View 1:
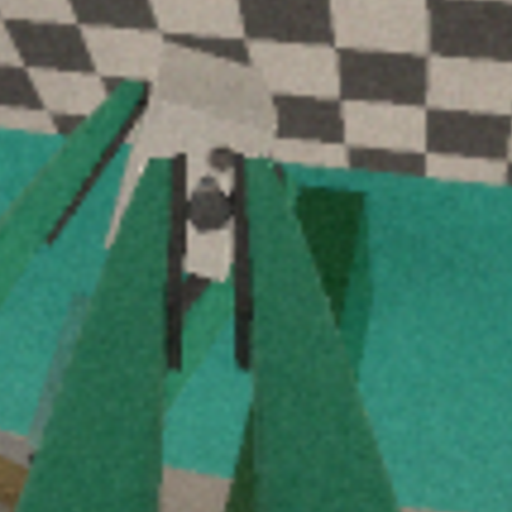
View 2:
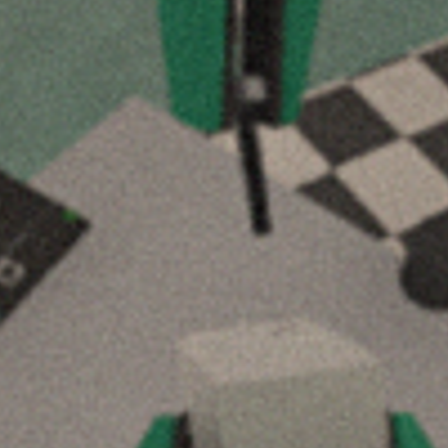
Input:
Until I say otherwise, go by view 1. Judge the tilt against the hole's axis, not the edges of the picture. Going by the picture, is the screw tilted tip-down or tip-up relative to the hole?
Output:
tip-down
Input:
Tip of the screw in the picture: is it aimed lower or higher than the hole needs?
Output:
lower
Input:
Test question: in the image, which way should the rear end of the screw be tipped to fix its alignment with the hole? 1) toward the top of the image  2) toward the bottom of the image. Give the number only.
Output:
2
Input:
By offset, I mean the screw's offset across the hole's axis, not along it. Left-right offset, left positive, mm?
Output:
2.6 mm
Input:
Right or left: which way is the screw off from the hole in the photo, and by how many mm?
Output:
Left, 2.6 mm
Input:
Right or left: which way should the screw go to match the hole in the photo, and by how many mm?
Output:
Right, 2.6 mm
